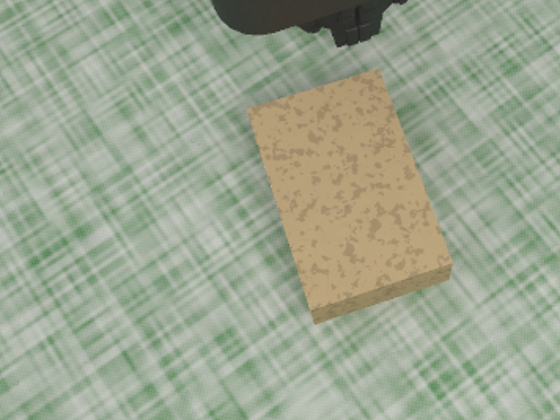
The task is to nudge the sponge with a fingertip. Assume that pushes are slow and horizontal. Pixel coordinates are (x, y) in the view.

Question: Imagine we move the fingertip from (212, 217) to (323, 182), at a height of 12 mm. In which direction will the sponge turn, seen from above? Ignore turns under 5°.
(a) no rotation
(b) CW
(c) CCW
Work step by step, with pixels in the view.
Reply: In the view, it goes mostly right.
The center of mass is at (347, 194).
The push's line passes above the center of mass.
Pushing right, above the center of mass, turns it clockwise.
Answer: b
